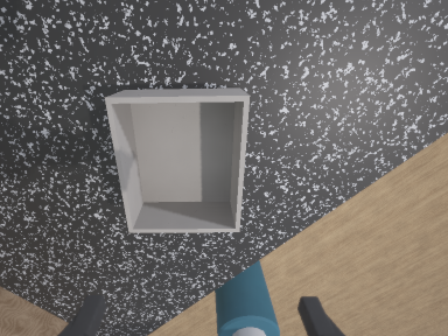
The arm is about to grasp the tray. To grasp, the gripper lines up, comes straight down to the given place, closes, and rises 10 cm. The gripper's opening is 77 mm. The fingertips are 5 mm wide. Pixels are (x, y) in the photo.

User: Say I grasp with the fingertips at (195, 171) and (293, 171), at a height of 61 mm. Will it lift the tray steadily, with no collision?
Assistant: No
